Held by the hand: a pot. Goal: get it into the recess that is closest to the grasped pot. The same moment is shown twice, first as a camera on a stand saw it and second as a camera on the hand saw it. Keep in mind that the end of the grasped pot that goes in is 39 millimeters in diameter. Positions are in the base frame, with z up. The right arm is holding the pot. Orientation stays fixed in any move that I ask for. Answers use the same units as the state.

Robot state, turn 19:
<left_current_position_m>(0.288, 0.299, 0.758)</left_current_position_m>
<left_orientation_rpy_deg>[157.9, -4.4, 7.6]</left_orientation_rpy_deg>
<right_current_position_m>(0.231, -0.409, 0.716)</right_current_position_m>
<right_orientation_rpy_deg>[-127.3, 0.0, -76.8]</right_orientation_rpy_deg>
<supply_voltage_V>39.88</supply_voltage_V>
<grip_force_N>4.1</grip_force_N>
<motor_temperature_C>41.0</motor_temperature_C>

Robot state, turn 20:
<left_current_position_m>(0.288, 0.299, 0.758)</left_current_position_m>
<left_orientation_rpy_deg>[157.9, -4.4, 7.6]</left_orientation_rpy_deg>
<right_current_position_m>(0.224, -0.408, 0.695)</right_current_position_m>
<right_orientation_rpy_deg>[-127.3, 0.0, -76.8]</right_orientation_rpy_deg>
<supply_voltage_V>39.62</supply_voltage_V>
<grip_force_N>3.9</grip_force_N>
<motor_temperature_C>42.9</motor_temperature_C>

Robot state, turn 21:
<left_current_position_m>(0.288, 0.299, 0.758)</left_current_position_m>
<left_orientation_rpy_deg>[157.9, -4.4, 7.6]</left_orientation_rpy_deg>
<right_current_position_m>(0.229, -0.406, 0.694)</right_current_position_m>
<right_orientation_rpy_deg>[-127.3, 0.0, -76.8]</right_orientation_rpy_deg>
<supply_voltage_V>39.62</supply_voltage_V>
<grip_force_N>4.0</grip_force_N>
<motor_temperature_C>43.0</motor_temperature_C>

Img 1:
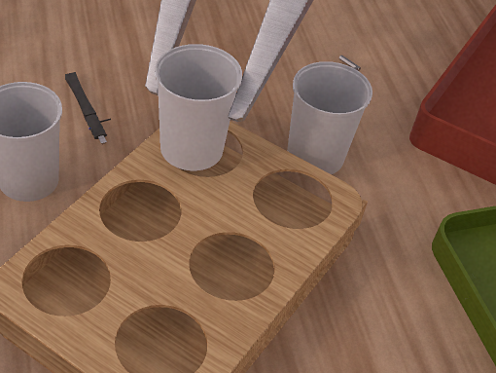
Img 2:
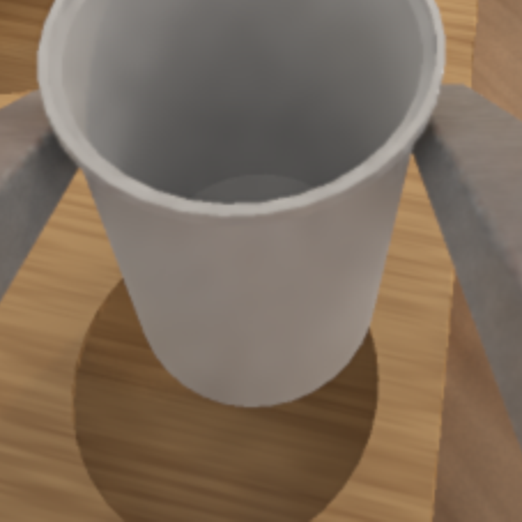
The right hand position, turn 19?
(0.231, -0.409, 0.716)
